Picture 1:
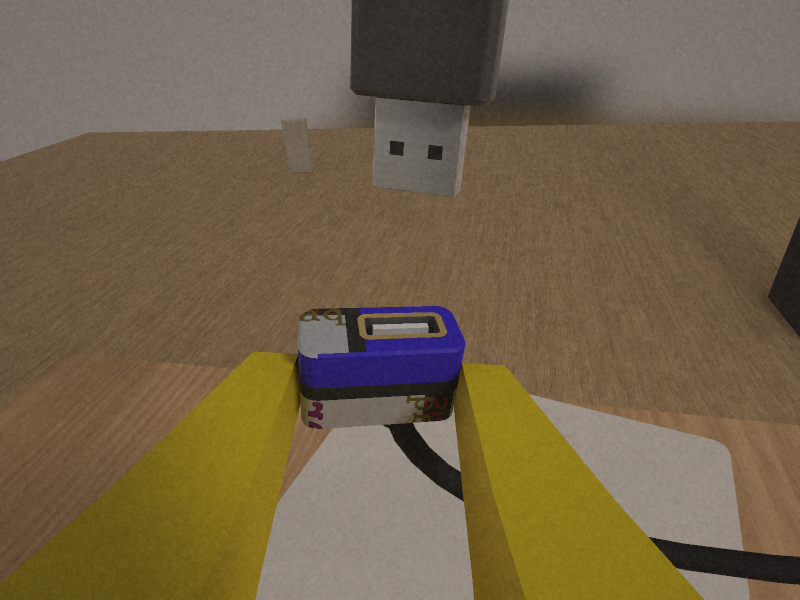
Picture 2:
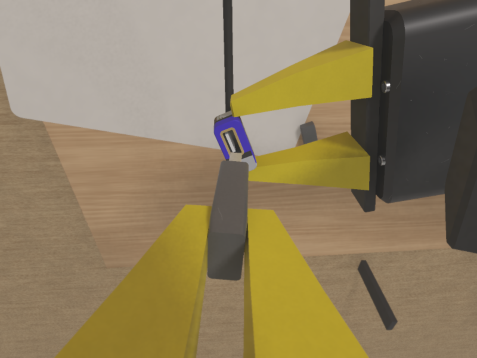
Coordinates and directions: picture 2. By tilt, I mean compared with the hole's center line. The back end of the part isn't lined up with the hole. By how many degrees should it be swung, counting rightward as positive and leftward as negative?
+6°
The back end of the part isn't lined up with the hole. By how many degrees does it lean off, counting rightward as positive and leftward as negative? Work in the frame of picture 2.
-6°
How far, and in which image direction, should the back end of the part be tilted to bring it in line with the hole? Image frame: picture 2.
6° to the right
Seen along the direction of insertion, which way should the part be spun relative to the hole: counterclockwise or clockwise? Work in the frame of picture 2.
It should be spun counterclockwise.
